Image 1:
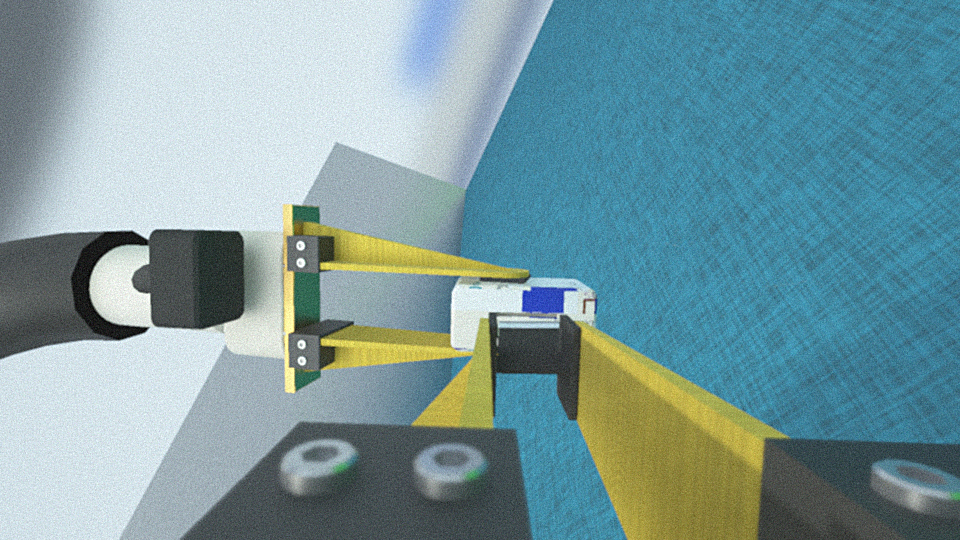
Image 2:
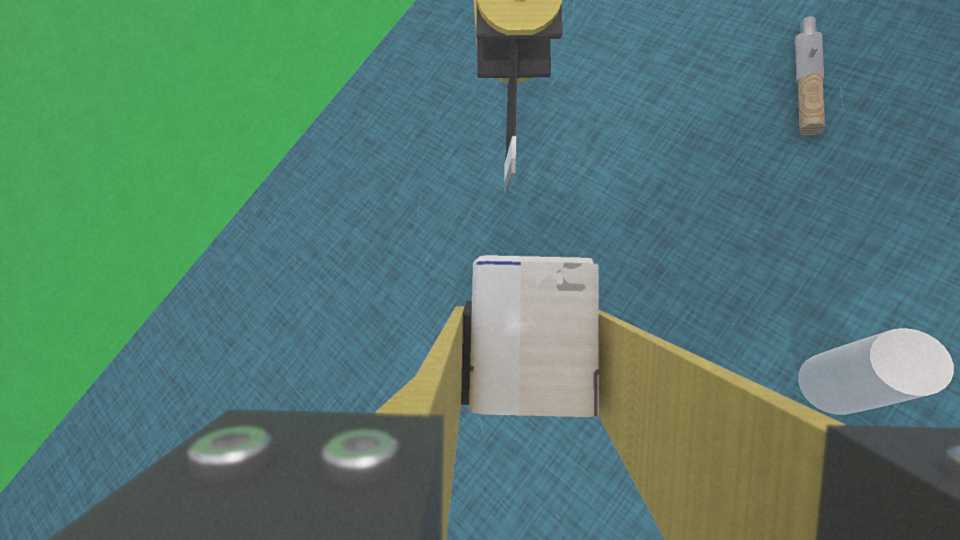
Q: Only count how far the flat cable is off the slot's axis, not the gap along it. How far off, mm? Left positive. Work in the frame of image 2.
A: 2.5 mm

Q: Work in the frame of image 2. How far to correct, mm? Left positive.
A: -2.5 mm

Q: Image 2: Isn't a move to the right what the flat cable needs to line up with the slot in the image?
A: Yes

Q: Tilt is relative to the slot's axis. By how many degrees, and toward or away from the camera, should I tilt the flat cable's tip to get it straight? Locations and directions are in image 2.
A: 2.0 degrees, toward the camera.
